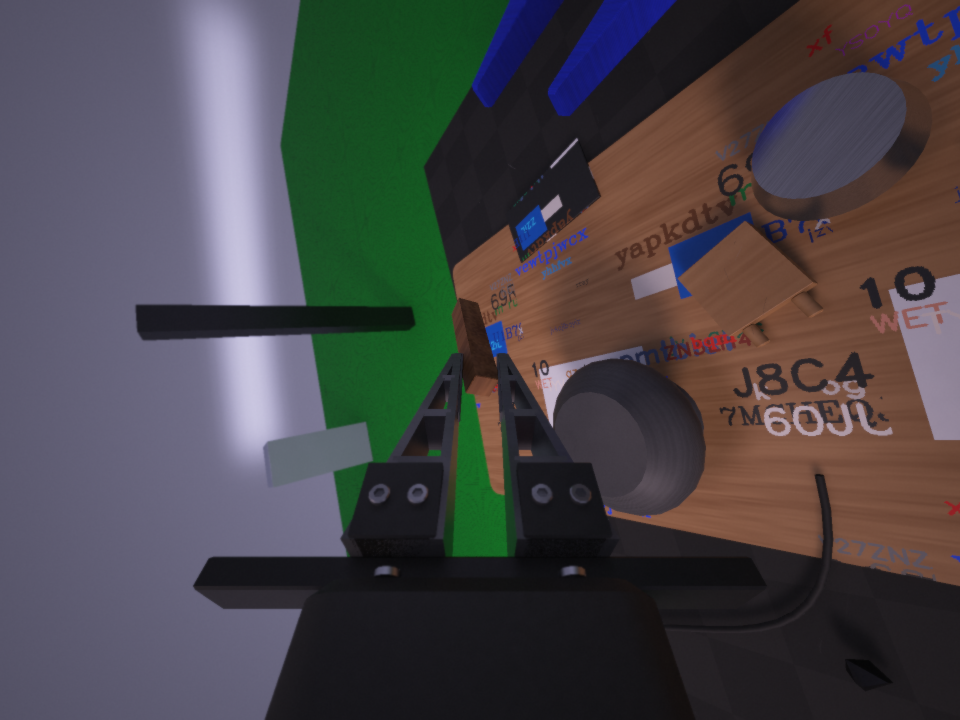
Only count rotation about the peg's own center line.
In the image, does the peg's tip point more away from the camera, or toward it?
away
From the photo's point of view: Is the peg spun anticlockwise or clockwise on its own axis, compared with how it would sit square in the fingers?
clockwise
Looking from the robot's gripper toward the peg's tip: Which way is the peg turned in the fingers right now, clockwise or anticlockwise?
clockwise
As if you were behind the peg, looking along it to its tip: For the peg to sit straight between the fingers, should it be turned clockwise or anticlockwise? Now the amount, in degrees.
23 deg anticlockwise
